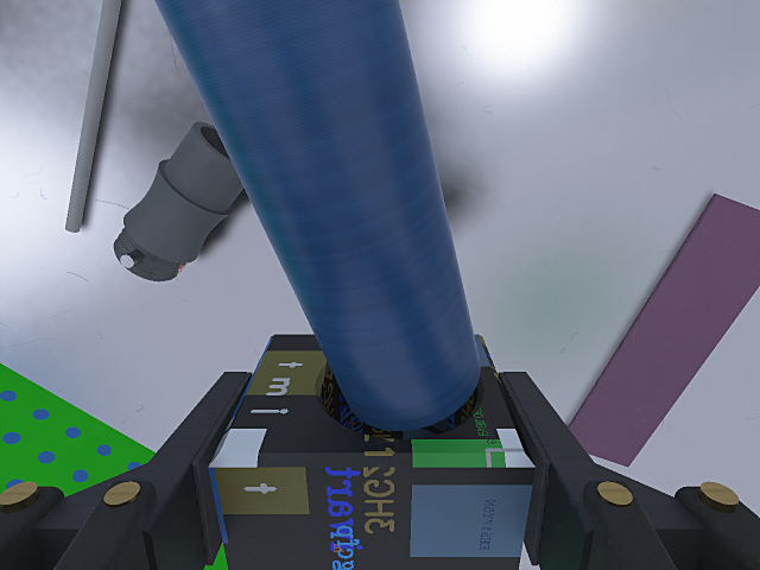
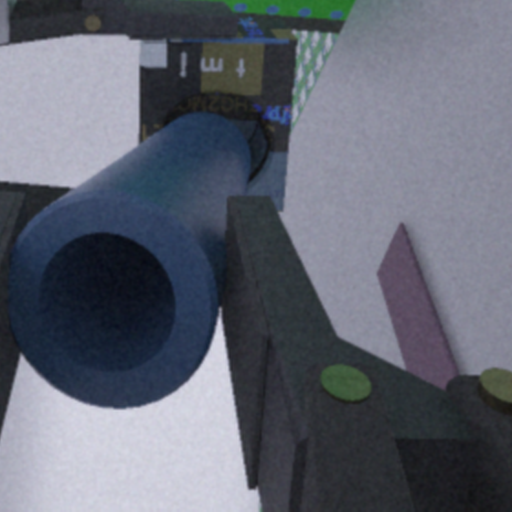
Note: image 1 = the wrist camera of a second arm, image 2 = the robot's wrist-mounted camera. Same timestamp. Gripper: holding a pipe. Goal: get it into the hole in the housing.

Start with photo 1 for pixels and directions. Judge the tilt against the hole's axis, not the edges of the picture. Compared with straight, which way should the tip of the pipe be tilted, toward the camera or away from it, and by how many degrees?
Toward the camera, 12°
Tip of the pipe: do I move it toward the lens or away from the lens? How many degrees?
Toward the lens, 12°
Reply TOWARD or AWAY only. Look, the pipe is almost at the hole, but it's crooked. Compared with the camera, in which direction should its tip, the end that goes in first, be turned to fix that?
TOWARD
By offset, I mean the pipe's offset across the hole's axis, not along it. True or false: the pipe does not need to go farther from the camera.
False
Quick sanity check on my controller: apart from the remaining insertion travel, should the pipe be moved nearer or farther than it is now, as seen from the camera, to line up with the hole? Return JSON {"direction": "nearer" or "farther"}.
{"direction": "farther"}
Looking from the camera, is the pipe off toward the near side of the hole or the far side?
Near side
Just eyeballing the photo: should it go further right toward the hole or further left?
It should go further left.
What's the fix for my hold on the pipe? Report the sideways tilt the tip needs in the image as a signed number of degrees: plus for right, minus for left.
-15°
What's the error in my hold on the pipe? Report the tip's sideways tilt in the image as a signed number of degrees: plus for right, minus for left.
15°
